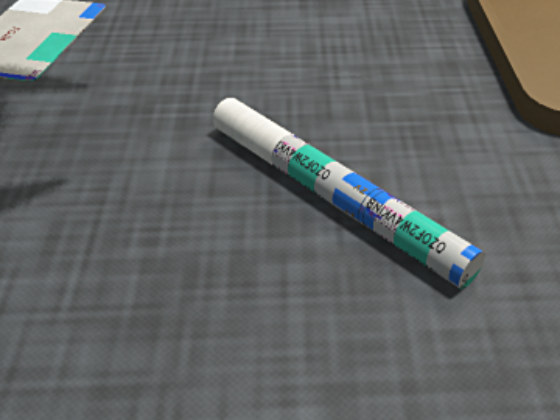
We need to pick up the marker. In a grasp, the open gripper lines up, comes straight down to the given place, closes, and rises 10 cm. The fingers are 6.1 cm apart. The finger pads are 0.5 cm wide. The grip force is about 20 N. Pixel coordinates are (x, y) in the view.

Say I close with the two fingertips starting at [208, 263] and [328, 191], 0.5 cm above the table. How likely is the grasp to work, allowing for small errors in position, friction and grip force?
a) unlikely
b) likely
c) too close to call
a
